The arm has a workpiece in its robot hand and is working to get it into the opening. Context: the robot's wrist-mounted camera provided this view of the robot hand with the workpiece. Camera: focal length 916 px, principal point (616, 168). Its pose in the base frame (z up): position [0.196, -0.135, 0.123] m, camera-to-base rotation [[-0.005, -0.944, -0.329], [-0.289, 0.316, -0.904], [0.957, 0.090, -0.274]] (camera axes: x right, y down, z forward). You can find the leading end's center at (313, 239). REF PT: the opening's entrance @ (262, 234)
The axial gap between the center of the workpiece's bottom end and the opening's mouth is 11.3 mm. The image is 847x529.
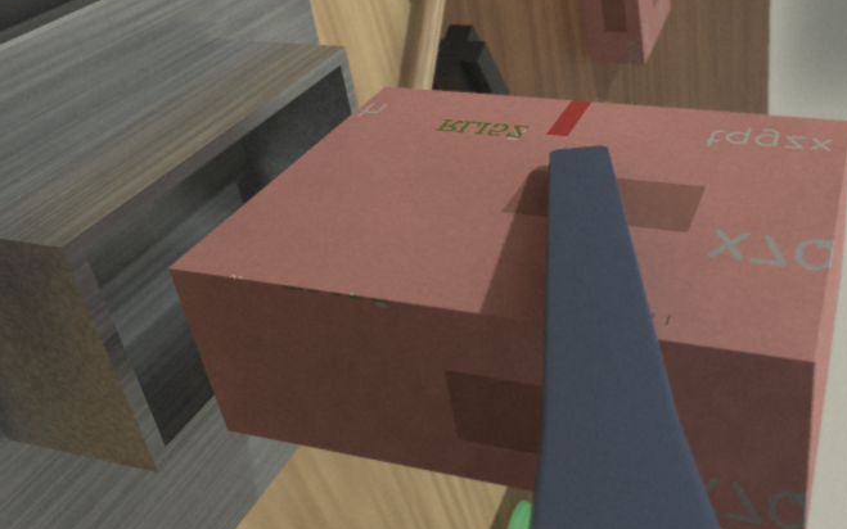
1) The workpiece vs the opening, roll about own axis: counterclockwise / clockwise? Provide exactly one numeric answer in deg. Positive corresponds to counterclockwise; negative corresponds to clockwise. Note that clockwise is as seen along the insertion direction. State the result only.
0.0
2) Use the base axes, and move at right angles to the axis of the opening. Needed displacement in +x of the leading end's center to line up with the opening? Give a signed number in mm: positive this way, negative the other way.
-2.2
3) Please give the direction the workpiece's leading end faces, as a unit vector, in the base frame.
[0.00, 0.00, -1.00]
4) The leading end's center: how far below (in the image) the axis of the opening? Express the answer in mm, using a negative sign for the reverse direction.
-0.2
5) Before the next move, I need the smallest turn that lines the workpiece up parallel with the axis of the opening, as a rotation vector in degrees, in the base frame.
[0, 0, 0]
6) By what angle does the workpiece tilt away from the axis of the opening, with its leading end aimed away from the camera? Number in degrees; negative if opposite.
0.0
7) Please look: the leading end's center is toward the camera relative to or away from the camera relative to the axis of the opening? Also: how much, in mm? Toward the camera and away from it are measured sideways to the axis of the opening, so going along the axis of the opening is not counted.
Toward, 4.4 mm
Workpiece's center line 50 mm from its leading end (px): (671, 285)
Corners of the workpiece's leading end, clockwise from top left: (166, 267), (384, 86), (410, 220), (226, 430)
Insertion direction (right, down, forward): [-0.96, -0.09, 0.27]
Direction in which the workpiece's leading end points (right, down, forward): [-0.96, -0.09, 0.27]
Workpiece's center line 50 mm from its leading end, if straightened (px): (671, 285)
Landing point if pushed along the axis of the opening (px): (243, 230)
